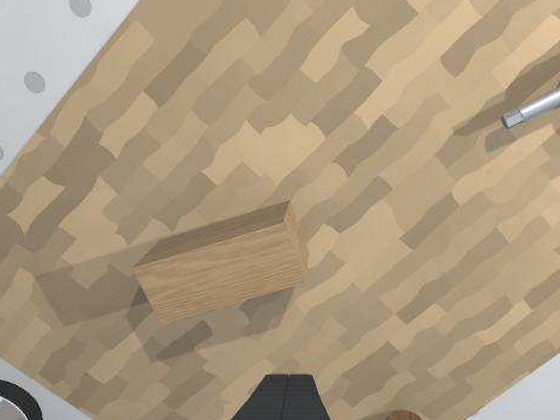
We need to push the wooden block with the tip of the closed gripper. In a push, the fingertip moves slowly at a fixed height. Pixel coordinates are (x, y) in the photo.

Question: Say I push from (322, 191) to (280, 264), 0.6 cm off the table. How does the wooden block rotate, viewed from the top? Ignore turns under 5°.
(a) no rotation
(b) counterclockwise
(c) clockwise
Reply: c
